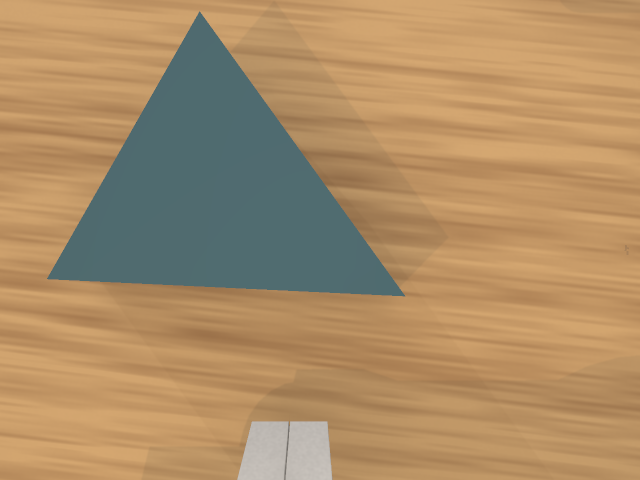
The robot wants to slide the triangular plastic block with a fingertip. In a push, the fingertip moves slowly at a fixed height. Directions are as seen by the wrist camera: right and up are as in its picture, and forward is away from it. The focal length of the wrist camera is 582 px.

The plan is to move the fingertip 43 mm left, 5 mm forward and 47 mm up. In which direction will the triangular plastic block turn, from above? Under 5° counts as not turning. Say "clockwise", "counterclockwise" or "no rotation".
clockwise
